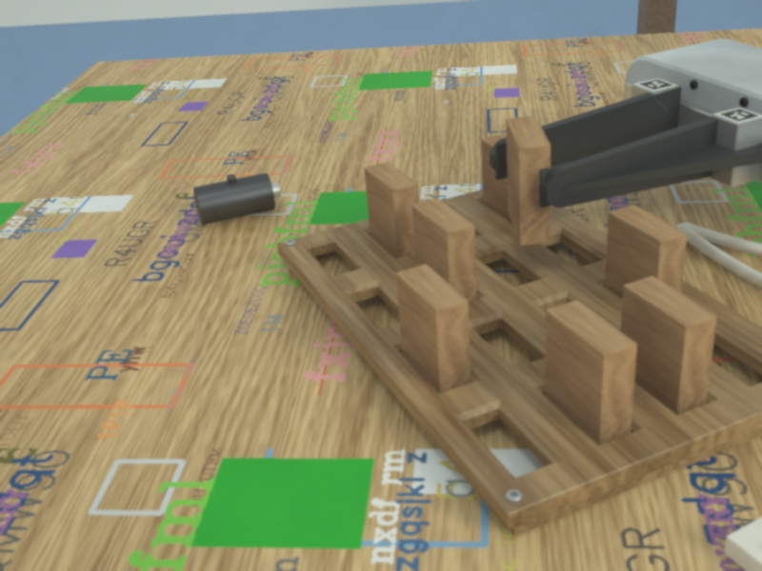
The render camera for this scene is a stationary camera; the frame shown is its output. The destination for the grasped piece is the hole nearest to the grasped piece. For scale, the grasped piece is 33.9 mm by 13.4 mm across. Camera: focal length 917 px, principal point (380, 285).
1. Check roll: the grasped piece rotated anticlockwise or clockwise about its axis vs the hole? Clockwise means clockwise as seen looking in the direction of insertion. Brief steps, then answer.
Across its bottom, its midline runs from (513, 228) to (542, 225)
Matched to the hole, that would run from (515, 230) to (540, 222)
So it's rolled about 22° clockwise
Final answer: clockwise

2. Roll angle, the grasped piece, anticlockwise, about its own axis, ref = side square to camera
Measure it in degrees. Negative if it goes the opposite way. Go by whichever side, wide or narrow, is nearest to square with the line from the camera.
10

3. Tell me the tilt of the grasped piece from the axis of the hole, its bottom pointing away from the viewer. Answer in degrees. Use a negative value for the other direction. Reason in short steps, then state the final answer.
Bottom at (528, 226)
30 mm back along its center line: (527, 168)
If it were straight, that would be at (528, 167)
The difference has a component of 1.2 px toward the viewer
At about 0.84 px/mm, that's 1.2 / 0.84 = 1.4 mm
Its top leans asin(1.4 / 30) = 3° that way, so its bottom points away from the viewer
Final answer: 3

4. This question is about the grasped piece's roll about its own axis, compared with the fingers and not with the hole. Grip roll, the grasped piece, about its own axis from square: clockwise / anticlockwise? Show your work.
Across its bottom, its midline runs from (513, 228) to (542, 225)
Square in the fingers, that would run from (515, 230) to (540, 222)
So it's rolled about 22° clockwise
Final answer: clockwise

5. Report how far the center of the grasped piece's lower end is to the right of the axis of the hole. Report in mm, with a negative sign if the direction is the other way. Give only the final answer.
9.0

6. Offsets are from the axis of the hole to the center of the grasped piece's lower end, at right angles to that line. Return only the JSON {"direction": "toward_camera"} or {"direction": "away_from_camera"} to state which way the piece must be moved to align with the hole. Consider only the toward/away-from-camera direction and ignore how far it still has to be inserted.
{"direction": "toward_camera"}
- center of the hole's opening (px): (508, 264)
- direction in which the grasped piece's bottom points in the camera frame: [0.09, 0.85, 0.53]
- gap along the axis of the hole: 16.0 mm
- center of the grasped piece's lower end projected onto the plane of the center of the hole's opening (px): (528, 256)
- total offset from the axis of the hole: 11.8 mm
